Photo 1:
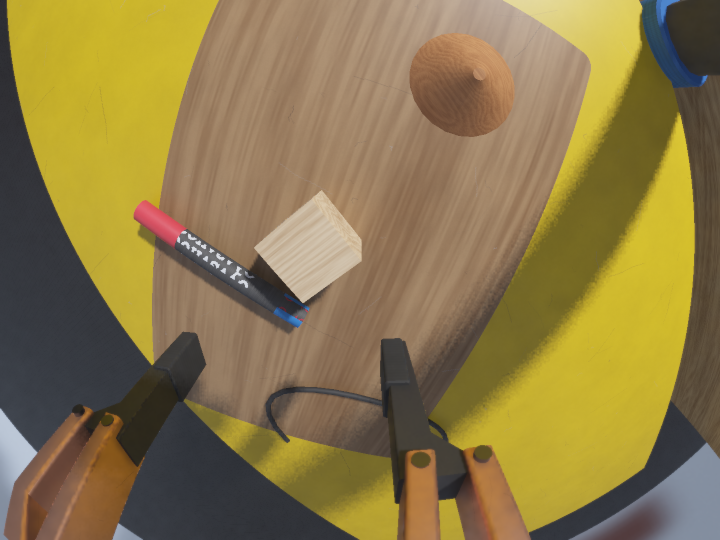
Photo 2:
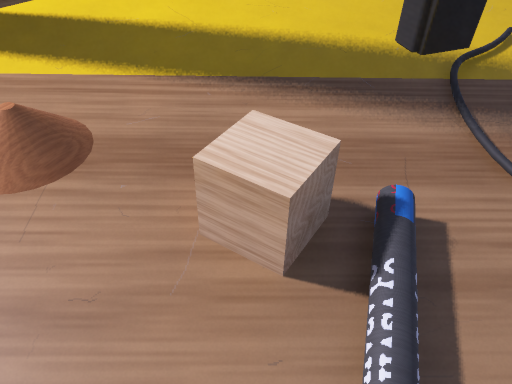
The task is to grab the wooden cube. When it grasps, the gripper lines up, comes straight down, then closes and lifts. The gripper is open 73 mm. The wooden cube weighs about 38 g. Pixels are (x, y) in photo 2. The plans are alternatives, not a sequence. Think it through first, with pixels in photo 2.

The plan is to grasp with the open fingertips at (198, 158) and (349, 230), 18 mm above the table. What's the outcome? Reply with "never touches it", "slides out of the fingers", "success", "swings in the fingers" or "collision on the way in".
Way in: clear.
The fingers overlap it by 21 mm from their tips.
Width at the pads: 40 mm
Once gripped, the pads press on it head-on.
Weight: about 38 g
Center of mass: (267, 189), 1 mm horizontally from the middle of where it's gripped
The pads can hold that.
Answer: success

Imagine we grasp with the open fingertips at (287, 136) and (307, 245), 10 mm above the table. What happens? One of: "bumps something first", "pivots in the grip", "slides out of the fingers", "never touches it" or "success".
Way in: a finger hits the wooden cube at (293, 186).
Answer: bumps something first
